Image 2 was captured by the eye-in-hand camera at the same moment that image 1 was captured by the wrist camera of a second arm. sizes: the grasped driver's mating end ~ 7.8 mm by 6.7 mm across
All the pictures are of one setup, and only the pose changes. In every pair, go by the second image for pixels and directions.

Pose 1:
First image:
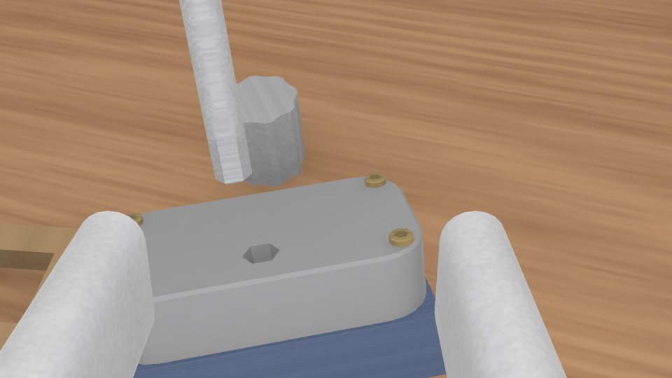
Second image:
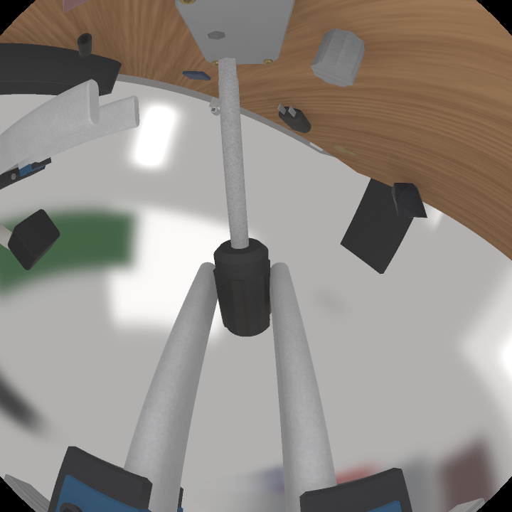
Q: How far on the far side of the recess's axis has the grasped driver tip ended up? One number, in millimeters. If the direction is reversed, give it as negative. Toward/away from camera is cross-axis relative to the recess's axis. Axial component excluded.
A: -3.6
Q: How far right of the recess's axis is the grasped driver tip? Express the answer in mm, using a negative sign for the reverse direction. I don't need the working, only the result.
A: 4.8
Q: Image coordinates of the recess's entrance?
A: (216, 35)
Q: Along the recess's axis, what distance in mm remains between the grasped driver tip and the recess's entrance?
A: 16.1 mm

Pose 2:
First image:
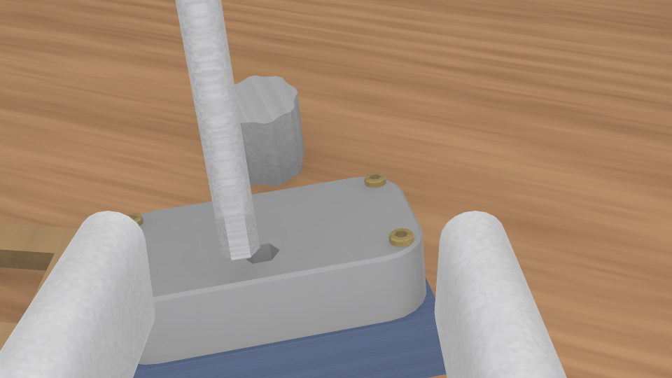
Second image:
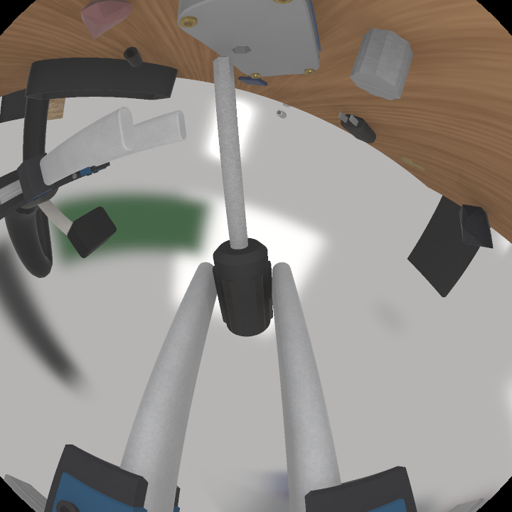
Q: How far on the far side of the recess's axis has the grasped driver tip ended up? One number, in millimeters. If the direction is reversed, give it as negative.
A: -0.6
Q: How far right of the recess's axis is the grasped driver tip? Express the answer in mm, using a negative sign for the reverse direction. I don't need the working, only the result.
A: -7.3
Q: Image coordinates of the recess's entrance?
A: (241, 50)
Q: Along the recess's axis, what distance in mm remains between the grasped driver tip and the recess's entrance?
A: 4.9 mm

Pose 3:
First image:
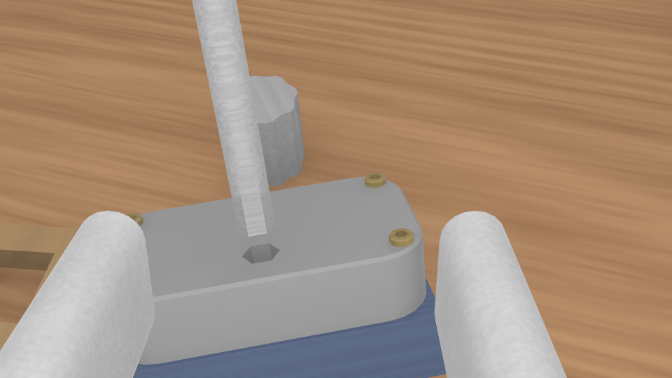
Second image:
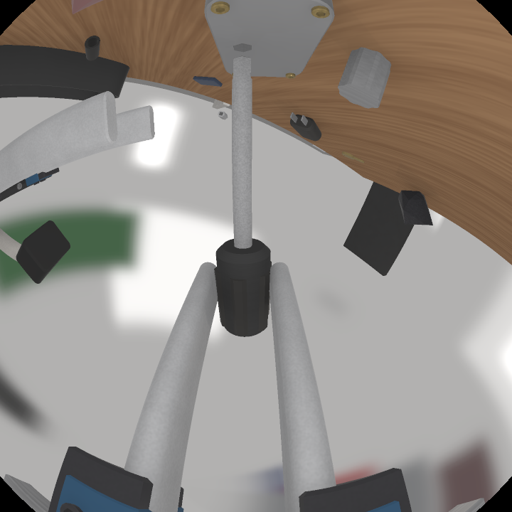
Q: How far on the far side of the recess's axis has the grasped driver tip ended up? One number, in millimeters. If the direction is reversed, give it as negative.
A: 0.2
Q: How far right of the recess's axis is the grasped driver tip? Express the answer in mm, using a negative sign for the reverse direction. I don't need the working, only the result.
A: 0.0
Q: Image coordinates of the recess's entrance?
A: (242, 47)
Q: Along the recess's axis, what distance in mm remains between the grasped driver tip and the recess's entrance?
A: 6.0 mm
